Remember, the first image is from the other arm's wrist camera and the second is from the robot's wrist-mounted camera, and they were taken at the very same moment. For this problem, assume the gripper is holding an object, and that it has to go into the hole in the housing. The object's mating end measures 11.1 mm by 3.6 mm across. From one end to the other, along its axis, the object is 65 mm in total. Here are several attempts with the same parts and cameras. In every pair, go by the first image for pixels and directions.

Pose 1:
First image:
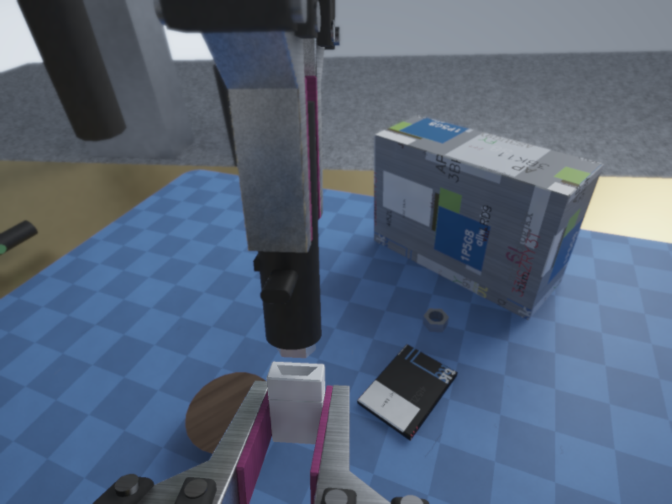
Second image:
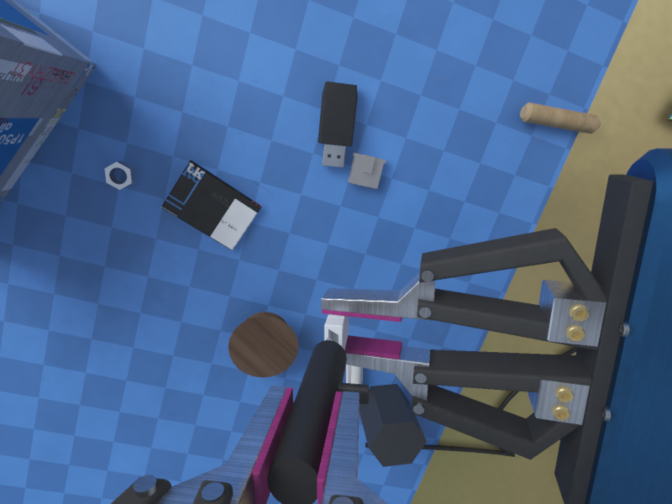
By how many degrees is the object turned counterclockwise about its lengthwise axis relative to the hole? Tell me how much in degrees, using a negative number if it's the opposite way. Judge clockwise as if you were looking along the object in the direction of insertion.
0
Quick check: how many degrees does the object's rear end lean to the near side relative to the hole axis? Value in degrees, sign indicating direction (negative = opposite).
0
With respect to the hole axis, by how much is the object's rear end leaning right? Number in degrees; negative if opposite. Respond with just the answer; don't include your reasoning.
0
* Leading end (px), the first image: x=294, y=353
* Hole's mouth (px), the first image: x=295, y=370
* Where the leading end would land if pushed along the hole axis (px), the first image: x=295, y=370
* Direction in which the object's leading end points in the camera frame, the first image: [0.01, 0.92, 0.40]

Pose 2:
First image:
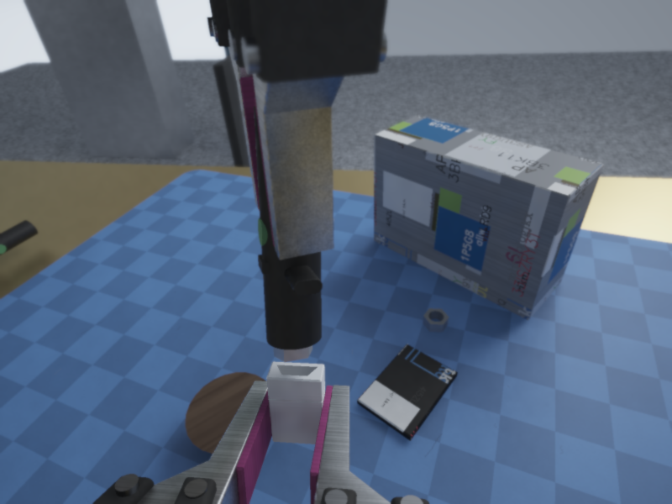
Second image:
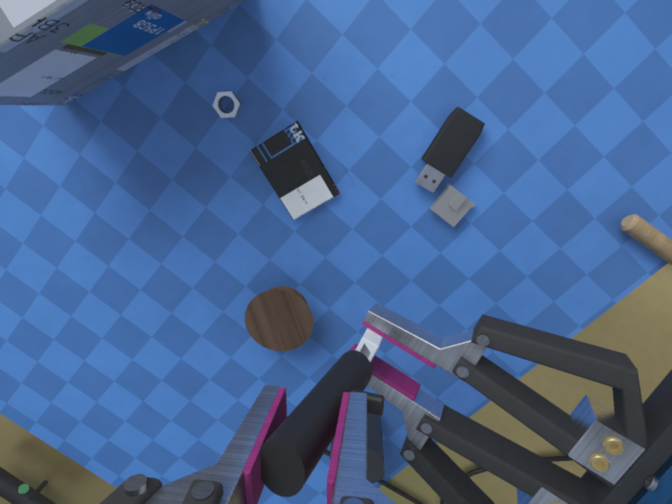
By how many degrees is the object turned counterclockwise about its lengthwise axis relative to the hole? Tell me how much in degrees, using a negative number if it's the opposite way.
24
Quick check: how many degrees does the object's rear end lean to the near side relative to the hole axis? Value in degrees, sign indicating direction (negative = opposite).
-5
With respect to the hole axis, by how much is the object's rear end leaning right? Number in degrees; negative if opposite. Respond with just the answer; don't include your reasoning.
2
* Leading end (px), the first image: x=295, y=356
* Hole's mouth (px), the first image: x=295, y=370
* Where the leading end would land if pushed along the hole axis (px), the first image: x=295, y=370
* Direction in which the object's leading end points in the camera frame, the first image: [0.00, 0.95, 0.31]
